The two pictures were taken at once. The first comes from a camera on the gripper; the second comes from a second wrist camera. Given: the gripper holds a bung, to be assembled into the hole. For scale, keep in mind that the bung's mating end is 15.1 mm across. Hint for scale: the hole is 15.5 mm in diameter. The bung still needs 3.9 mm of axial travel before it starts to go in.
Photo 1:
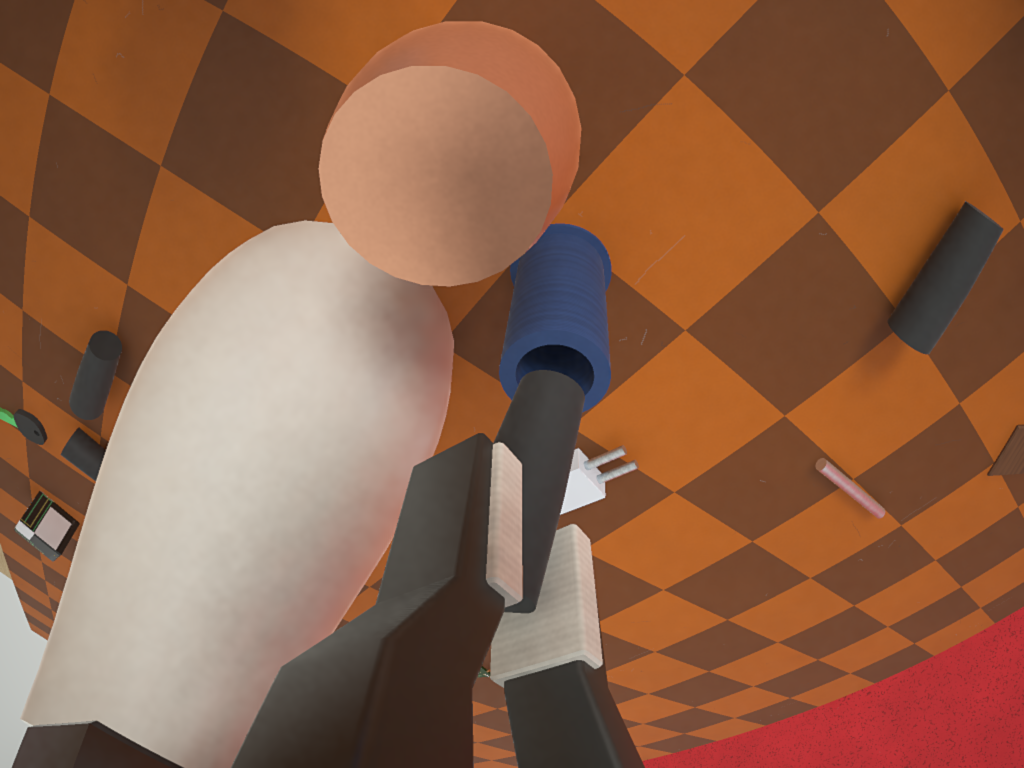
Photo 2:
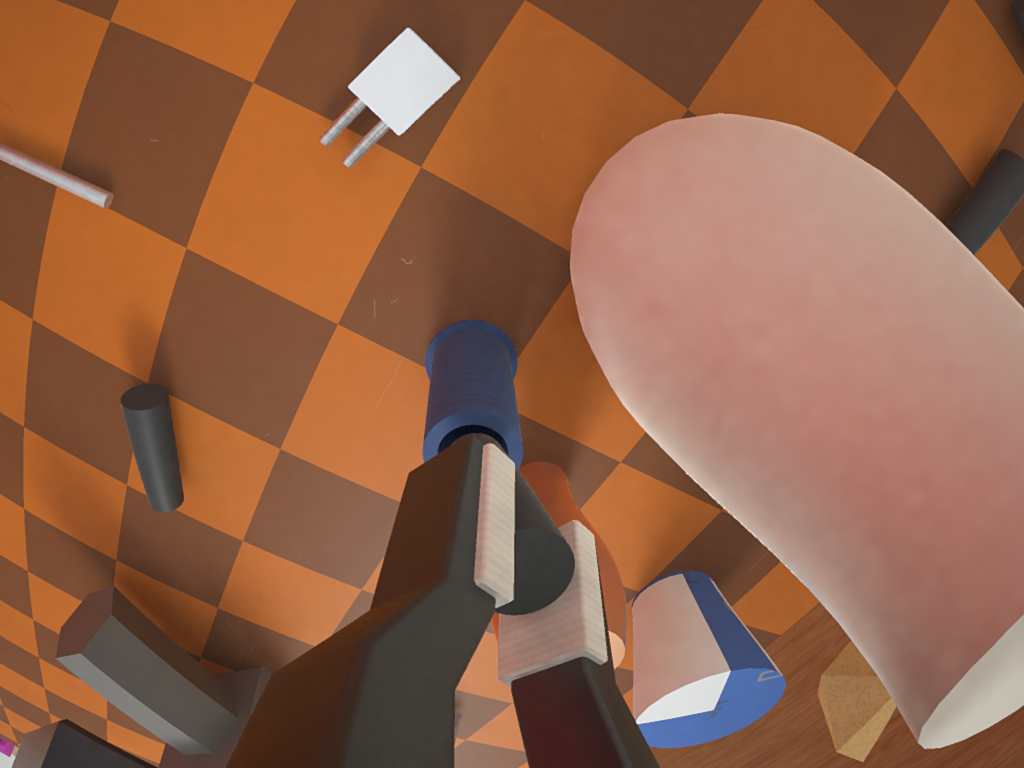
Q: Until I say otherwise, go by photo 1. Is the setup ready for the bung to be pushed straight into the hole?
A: Not yet. Swing the bung's back end 10.9° right and 11.4° toward the camera, pivoting on its tip. Move the bung 0.9 mm toward the camera. Then push it straight in.

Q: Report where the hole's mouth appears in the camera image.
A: (554, 376)

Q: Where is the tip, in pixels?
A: (551, 392)

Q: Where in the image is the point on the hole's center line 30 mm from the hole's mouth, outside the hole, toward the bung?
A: (546, 495)

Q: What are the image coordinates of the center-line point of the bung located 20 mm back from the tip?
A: (523, 480)

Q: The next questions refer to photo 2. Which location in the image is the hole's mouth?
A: (472, 454)

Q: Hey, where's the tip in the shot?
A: (474, 461)

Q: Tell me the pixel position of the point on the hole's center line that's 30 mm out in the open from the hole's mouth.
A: (475, 554)

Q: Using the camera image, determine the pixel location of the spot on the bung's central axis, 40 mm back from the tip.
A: (521, 568)

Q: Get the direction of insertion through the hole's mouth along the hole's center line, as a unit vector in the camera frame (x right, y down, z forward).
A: [-0.07, -0.49, 0.87]

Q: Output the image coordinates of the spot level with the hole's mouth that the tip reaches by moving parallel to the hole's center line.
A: (474, 450)

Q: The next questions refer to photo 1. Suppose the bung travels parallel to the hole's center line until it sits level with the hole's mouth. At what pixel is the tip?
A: (552, 379)
